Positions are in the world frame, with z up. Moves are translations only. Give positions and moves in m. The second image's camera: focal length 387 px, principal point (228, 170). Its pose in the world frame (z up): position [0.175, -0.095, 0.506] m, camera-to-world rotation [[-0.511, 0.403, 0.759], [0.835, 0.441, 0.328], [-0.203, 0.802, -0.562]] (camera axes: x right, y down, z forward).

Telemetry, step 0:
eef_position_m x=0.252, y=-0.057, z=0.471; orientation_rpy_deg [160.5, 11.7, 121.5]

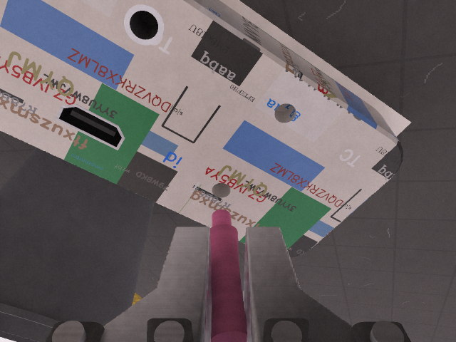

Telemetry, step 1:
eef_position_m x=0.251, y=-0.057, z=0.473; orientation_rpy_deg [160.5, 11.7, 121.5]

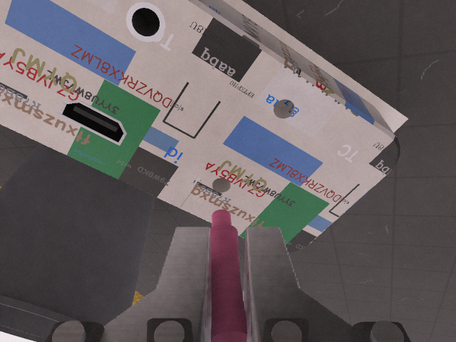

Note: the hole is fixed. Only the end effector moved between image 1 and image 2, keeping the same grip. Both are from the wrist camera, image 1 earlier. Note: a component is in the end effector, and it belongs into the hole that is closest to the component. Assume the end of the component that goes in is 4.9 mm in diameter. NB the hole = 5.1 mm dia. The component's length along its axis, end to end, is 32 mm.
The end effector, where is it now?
x=0.251, y=-0.057, z=0.473
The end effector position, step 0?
x=0.252, y=-0.057, z=0.471
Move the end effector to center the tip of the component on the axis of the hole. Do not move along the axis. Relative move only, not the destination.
x=-0.001, y=-0.001, z=0.000
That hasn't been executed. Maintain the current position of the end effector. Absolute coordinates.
x=0.251, y=-0.057, z=0.473
